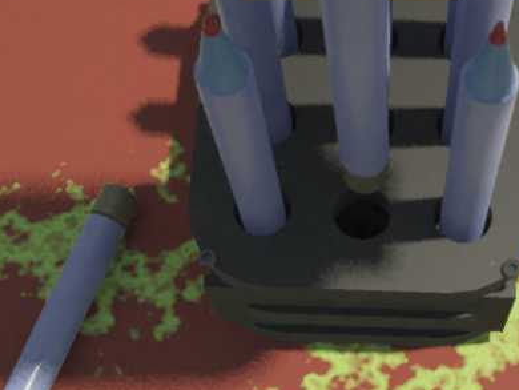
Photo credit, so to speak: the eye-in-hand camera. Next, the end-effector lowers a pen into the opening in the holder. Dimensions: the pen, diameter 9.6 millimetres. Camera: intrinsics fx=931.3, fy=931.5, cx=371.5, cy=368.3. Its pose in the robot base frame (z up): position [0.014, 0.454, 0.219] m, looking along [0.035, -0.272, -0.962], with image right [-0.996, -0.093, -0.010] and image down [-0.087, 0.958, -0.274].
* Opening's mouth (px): (362, 212)
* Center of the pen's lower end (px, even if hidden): (365, 174)
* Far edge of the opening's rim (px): (361, 186)
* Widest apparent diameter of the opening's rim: 58 px
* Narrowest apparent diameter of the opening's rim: 53 px
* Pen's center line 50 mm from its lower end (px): (355, 38)
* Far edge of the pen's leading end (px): (365, 157)
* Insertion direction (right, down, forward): [0.01, 0.27, 0.96]
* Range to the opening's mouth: 20.1 cm
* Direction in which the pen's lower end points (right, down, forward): [0.03, 0.22, 0.98]
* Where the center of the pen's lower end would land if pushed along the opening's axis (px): (366, 190)
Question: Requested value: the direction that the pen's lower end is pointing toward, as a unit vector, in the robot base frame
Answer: [-0.01, -0.06, -1.00]
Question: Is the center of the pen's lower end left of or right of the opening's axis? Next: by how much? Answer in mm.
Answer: Right, 1.1 mm
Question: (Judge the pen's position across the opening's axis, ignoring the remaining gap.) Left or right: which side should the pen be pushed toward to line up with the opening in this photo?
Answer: left
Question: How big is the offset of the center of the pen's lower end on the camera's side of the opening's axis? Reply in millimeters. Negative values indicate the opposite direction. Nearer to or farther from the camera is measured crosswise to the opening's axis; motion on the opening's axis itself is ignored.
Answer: -5.2
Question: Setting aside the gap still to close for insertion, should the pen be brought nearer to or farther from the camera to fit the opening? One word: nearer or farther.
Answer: nearer
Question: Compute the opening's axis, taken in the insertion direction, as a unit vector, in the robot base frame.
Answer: [0.00, 0.00, -1.00]
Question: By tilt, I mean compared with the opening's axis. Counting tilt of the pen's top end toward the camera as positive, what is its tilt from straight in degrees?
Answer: 3°
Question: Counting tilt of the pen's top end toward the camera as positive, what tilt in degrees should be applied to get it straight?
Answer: -3°
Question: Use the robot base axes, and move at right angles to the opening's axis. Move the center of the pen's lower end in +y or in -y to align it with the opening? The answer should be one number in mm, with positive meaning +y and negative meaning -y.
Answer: 5.3
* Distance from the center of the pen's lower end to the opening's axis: 5.3 mm
